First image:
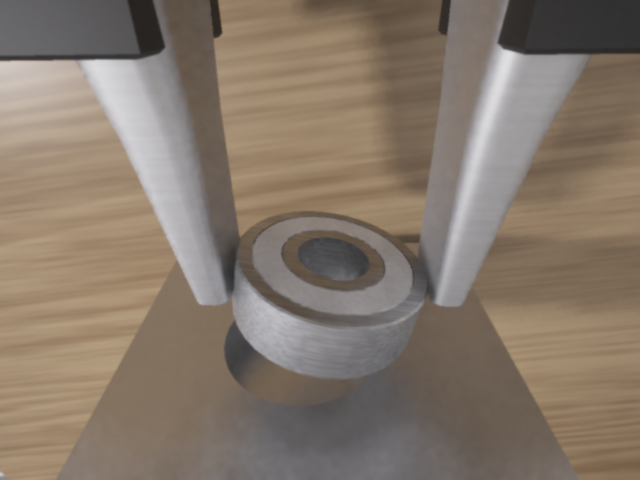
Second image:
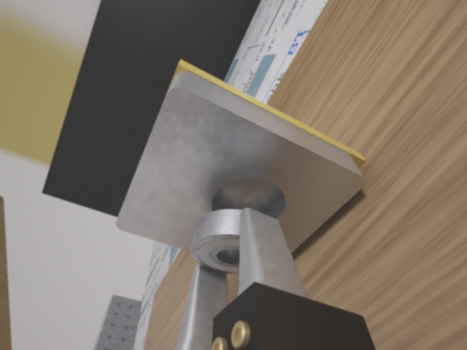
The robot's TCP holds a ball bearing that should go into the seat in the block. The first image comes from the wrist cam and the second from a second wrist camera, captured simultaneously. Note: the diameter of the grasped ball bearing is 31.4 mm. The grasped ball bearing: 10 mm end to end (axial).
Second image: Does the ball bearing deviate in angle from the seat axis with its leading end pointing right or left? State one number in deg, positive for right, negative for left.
6
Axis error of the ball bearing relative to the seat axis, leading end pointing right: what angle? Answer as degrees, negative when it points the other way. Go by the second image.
6
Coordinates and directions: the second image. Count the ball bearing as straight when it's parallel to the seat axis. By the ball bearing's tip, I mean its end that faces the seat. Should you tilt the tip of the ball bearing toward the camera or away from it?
away
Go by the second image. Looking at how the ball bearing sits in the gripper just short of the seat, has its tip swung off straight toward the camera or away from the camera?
Its tip has swung 9° toward the camera.
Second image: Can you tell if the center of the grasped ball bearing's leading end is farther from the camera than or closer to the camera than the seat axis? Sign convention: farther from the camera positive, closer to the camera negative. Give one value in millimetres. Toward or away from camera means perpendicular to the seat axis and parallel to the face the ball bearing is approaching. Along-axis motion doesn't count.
1.3
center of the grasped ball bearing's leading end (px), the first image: [323, 303]
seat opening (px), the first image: [302, 336]
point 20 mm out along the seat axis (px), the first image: [298, 256]
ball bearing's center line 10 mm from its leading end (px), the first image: [333, 258]
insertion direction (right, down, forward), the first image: [0.01, 0.85, 0.53]
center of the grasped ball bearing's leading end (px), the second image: [235, 232]
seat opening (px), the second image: [248, 206]
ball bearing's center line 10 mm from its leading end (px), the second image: [232, 256]
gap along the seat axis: 12.7 mm
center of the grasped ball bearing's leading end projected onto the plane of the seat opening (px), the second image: [234, 209]
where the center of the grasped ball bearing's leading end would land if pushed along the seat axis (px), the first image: [323, 353]
